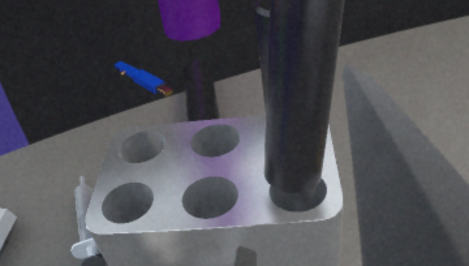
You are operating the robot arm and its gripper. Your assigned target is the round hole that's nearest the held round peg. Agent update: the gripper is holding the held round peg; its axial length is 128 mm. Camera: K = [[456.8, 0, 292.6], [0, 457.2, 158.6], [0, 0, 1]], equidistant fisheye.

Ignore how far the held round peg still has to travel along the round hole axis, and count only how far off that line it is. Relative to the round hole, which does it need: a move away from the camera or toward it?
toward
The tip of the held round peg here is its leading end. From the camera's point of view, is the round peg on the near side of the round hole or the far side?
The far side.
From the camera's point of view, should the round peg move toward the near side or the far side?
Toward the near side.
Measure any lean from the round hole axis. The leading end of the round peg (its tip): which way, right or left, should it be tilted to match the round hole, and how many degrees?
Right, 7°
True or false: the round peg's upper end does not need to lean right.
true
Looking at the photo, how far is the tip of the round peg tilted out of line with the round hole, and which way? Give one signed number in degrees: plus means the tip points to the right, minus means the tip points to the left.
-7°
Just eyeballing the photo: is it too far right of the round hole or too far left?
It's too far left.
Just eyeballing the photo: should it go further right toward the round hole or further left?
It should go further right.
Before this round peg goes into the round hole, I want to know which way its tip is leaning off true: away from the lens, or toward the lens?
Toward the lens
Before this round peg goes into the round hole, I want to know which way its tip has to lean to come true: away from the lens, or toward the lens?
Away from the lens
